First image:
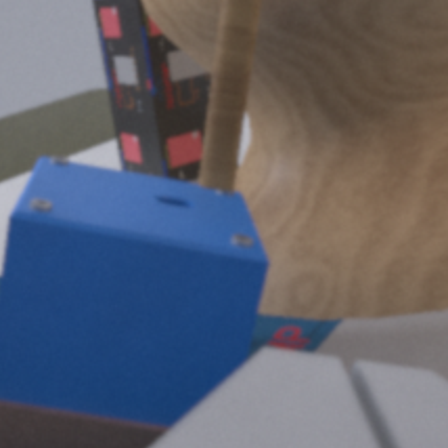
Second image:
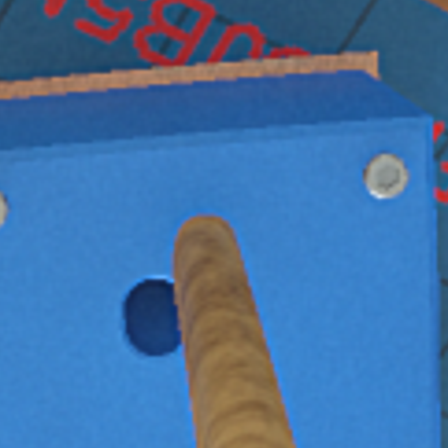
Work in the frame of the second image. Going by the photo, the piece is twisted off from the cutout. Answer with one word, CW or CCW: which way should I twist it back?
CCW
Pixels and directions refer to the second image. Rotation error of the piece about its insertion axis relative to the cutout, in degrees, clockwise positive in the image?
+13.7
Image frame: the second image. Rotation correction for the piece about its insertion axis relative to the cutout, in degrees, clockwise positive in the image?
-13.7
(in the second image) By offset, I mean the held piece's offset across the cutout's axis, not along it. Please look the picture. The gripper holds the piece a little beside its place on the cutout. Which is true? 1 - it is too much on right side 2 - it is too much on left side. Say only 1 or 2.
1
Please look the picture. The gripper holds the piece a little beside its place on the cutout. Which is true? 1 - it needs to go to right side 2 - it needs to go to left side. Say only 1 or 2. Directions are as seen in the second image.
2
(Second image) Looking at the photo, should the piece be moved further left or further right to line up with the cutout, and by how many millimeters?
Further left, 6.0 mm
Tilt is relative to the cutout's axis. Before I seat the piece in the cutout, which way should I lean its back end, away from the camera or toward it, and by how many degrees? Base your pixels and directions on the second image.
Toward the camera, by 4.3 degrees.
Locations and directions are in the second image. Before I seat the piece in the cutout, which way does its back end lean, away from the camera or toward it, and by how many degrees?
Away from the camera, by 4.3 degrees.
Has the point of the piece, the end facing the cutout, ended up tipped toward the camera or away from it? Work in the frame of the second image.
Toward the camera
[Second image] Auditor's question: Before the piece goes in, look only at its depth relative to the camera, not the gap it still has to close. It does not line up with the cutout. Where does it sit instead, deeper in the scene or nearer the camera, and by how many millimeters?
Nearer the camera, 7.6 mm
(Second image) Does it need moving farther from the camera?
Yes.
